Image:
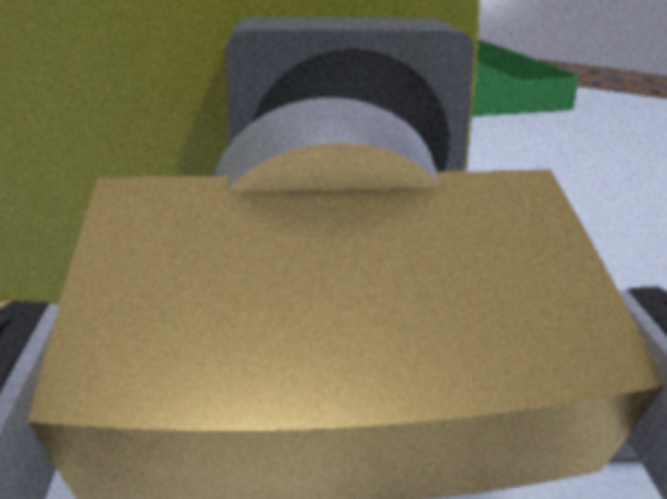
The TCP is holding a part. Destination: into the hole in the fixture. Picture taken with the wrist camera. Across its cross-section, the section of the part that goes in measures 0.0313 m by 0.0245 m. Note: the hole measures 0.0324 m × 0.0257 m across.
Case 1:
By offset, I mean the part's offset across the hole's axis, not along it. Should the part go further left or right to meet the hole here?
right

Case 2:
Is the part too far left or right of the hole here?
left

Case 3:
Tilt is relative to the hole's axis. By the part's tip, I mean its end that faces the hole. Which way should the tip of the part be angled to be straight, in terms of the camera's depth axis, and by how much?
Away from the camera, 15°

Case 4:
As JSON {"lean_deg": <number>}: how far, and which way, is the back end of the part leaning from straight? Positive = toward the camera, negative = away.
{"lean_deg": -15}

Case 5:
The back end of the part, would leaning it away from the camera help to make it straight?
No
